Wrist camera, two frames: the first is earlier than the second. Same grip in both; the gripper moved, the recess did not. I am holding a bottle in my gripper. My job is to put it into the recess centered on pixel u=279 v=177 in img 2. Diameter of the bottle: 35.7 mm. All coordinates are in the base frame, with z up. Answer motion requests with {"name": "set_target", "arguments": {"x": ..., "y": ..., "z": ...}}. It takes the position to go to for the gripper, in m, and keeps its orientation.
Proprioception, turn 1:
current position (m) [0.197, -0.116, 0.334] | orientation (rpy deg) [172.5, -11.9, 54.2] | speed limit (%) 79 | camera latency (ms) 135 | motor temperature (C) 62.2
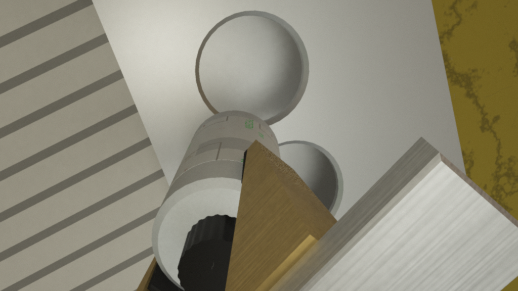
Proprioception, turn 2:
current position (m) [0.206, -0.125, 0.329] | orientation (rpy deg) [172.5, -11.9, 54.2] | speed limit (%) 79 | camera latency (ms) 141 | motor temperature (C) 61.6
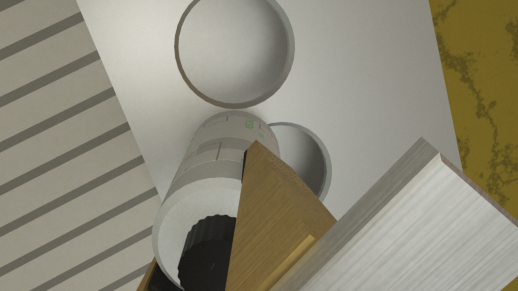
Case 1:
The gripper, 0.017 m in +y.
{"name": "set_target", "arguments": {"x": 0.206, "y": -0.108, "z": 0.329}}
